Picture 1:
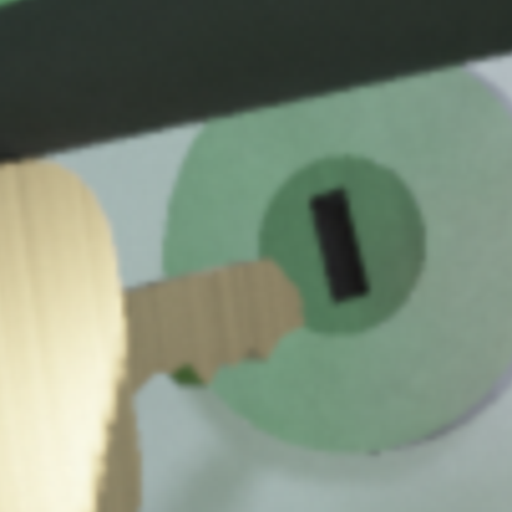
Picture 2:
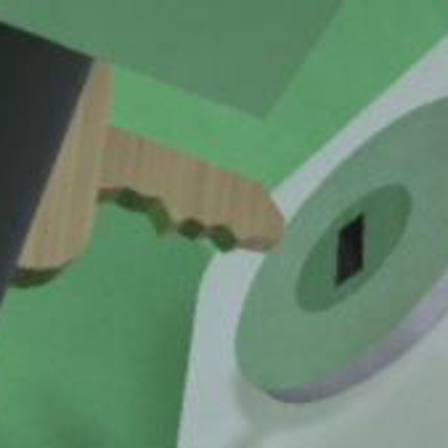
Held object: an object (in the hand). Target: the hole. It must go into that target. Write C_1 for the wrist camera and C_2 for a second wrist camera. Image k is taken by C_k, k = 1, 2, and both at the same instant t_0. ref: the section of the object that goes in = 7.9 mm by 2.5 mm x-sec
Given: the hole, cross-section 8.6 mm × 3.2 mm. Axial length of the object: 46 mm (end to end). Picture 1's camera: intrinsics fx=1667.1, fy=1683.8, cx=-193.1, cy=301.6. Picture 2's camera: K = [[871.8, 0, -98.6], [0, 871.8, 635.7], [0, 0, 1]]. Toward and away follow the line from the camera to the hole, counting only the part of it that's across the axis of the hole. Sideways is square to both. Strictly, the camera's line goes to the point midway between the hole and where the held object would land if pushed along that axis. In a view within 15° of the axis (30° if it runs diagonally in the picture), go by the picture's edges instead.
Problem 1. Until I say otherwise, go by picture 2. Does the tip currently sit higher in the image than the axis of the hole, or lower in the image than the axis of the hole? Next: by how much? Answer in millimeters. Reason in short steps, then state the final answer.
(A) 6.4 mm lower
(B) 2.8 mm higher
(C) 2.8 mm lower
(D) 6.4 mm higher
Tip at x=275, y=236, hole at x=350, y=249
Gap along the axis ≈ 9.9 mm
Pushed straight in, it lands at x=346, y=287
Its miss has a component of 32.7 px down in the image
Scale that way ≈ 11.53 px/mm
Offset = 32.7 / 11.53 = 2.8 mm
=> C
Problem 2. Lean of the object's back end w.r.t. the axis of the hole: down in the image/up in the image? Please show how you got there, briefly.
Tip at x=275, y=236
20 mm back along its center line: x=94, y=168
If it were straight, that would be at x=114, y=122
The difference has a component of 49.2 px down in the image
At about 12.63 px/mm, that's 49.2 / 12.63 = 3.9 mm
Its back end leans asin(3.9 / 20) = 11° that way, so its tip points up in the image
=> down
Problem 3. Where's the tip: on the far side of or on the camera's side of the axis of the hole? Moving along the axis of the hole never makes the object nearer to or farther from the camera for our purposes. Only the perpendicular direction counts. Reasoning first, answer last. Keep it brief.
Picture 2: tip at x=275, y=236, hole at x=350, y=249
Picture 1: tip at x=286, y=308, hole at x=339, y=245
Let g be the gap along the axis, d the offset away from picture 2's camera, and s the offset downward in picture 2
s ≈ 2.8 mm
In picture 2 it looks 6.5 mm out along the axis: 0.87 g + 0.49 d - 0.01 s = 6.5
In picture 1 it looks 4.9 mm across the axis (down is positive): -0.61 d + 0.8 s = 4.9
Solving: g = 10.0 mm, d = -4.4 mm
=> camera's side
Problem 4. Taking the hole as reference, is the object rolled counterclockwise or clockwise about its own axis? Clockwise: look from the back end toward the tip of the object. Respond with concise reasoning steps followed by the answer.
Across its tip, its midline runs from x=274, y=247 to x=276, y=225
Matched to the hole, that would run from x=275, y=245 to x=274, y=227
So it's rolled about 12° clockwise
=> clockwise
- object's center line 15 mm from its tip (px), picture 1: x=156, y=343
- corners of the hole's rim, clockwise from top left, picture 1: x=307, y=198, x=345, y=185, x=371, y=294, x=333, y=305
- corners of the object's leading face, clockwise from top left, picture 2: x=267, y=232, x=285, y=218, x=282, y=240, x=265, y=254
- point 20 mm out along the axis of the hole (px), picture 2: x=204, y=143
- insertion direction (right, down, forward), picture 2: [0.87, 0.38, 0.31]
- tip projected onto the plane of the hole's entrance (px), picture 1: x=351, y=312
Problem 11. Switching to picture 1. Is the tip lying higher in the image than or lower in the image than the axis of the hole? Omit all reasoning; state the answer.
lower
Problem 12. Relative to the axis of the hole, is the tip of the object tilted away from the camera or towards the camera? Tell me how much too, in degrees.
5° towards
